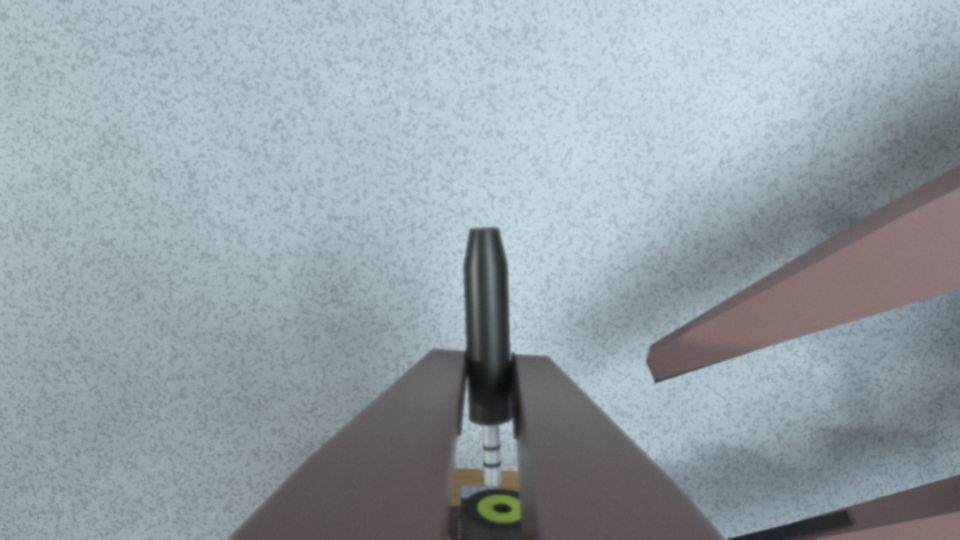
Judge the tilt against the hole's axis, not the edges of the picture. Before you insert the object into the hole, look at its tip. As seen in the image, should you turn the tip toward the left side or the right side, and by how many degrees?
The left side, 5 degrees

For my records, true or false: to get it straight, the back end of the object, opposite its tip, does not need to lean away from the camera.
True

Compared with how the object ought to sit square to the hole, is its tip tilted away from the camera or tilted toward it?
Toward it

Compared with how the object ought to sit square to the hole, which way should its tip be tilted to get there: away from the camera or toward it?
Away from the camera

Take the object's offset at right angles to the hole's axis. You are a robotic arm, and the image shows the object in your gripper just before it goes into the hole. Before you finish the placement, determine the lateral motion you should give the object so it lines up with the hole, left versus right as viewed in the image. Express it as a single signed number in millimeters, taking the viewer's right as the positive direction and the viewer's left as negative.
+2.2 mm

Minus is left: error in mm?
-2.2 mm

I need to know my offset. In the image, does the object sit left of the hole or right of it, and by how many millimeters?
Left of it, 2.2 mm

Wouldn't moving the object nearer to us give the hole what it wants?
Yes

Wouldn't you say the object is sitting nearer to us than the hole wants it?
No
